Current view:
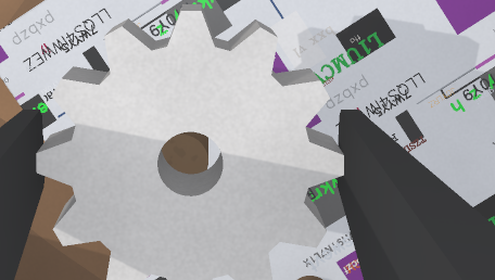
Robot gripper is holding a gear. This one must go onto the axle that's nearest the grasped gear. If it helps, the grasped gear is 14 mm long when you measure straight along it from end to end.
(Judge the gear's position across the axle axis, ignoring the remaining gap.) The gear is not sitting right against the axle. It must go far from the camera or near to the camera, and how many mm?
Far from the camera, by 3.6 mm.

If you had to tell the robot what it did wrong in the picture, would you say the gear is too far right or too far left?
I'd say it's too far right.

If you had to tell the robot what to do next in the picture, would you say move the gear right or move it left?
I'd say move it left.

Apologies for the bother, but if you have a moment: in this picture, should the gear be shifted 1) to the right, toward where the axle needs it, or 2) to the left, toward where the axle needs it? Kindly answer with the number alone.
2
